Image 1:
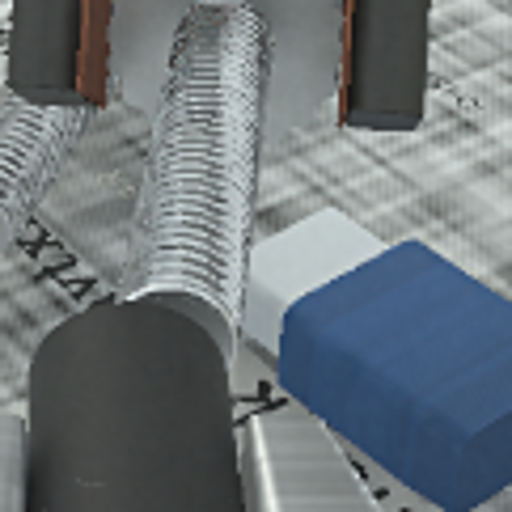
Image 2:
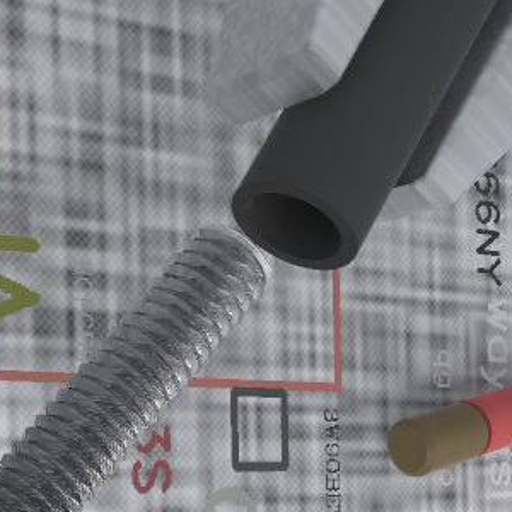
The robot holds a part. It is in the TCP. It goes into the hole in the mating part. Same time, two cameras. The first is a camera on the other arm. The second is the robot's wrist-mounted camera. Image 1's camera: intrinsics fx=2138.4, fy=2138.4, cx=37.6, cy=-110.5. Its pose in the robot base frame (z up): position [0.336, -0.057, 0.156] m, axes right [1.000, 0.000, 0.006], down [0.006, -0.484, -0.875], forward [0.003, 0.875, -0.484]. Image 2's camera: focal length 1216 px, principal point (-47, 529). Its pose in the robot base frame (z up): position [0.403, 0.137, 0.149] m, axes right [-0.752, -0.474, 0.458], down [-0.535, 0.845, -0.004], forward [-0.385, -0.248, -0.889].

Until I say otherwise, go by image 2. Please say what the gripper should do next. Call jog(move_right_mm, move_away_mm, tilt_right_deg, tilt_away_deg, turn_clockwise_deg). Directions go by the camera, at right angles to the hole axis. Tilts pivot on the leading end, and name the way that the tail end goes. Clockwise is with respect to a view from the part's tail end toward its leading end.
jog(3.8, 0.8, 10, 1, 0)
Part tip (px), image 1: (173, 341)
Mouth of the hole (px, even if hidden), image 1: (127, 383)
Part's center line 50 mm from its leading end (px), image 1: (221, 56)
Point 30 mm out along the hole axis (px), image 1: (114, 158)
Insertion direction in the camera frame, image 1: [0.00, 0.43, -0.90]
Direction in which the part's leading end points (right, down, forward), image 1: [-0.15, 0.36, -0.92]
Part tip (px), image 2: (235, 256)
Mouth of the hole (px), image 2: (293, 227)
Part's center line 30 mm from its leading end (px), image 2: (57, 465)
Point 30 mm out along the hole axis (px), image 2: (161, 461)
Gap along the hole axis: 0.0065 m
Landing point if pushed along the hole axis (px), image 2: (263, 207)
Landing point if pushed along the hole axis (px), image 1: (178, 396)
